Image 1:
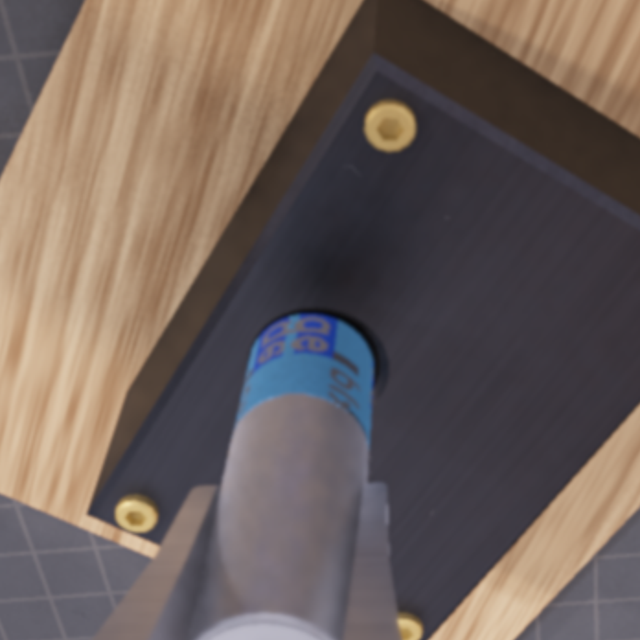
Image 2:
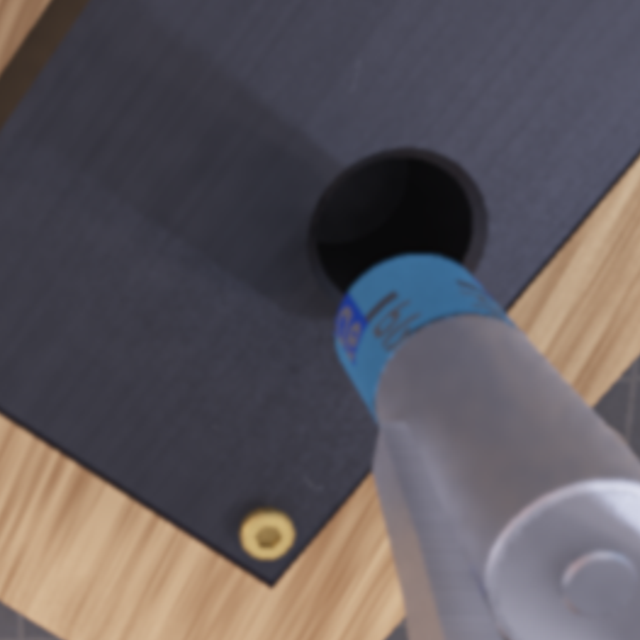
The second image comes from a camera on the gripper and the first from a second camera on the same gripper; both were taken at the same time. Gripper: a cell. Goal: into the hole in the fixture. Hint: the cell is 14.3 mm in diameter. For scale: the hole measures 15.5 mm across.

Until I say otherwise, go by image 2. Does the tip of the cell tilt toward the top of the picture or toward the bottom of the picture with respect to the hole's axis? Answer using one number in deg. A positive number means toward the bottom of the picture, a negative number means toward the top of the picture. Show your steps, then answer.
Tip at (409, 325)
50 mm back along its center line: (593, 577)
If it were straight, that would be at (598, 548)
The difference has a component of 29.7 px toward the bottom of the picture
At about 13.56 px/mm, that's 29.7 / 13.56 = 2.2 mm
Its tail end leans asin(2.2 / 50) = 3° that way, so its tip points toward the top of the picture
Final answer: -3
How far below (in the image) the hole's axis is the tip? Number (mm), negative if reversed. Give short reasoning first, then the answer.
Tip at (409, 325), hole at (397, 236)
Gap along the axis ≈ 9.1 mm
Pushed straight in, it lands at (386, 298)
Its miss has a component of 62.3 px toward the bottom of the picture
Scale that way ≈ 9.79 px/mm
Offset = 62.3 / 9.79 = 6.4 mm
Final answer: +6.4
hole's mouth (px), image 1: (318, 368)
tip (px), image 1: (312, 366)
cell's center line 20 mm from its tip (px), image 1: (298, 467)
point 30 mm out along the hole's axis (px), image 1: (300, 526)
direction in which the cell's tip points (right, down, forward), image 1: [-0.02, -0.54, 0.84]
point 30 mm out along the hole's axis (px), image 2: (487, 327)
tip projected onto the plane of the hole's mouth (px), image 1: (317, 325)
